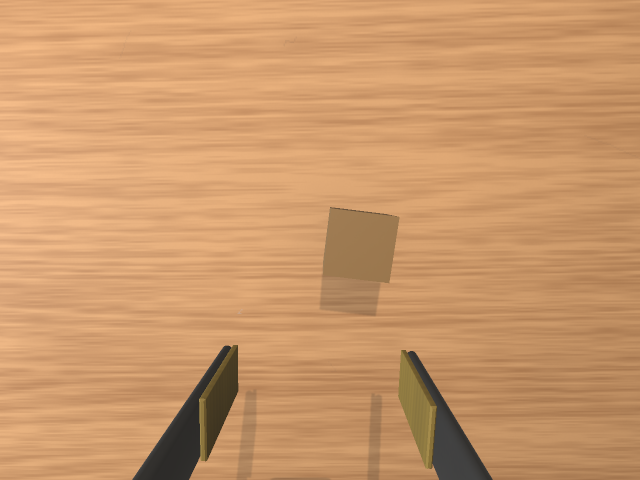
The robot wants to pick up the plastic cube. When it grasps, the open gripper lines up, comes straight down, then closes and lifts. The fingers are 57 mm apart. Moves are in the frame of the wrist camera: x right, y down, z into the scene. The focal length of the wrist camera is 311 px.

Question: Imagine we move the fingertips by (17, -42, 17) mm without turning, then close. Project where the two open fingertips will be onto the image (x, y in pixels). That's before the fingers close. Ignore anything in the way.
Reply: (291, 249) and (430, 253)

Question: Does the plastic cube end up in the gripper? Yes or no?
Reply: No
